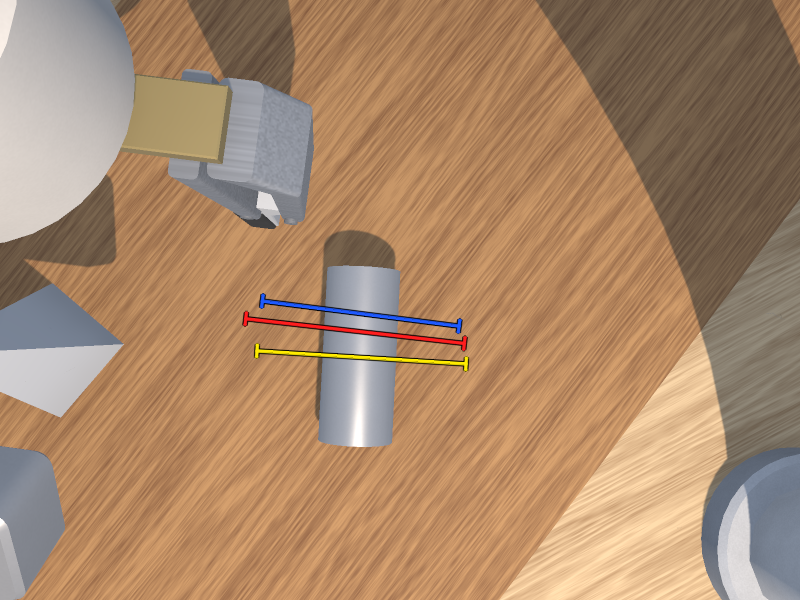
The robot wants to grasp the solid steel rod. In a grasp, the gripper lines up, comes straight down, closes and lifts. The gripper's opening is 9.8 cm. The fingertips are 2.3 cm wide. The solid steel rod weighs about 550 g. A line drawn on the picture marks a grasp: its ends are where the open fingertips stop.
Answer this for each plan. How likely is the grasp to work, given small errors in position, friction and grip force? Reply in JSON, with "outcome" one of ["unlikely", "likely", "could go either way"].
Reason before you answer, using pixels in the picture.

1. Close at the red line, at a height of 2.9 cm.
Open fingertips: (245, 318) and (464, 343)
Way in: clear.
The fingers overlap it by 0.5 cm from their tips.
They meet a corner or a slope.
That's too steep for friction to hold.
Answer: {"outcome": "unlikely"}
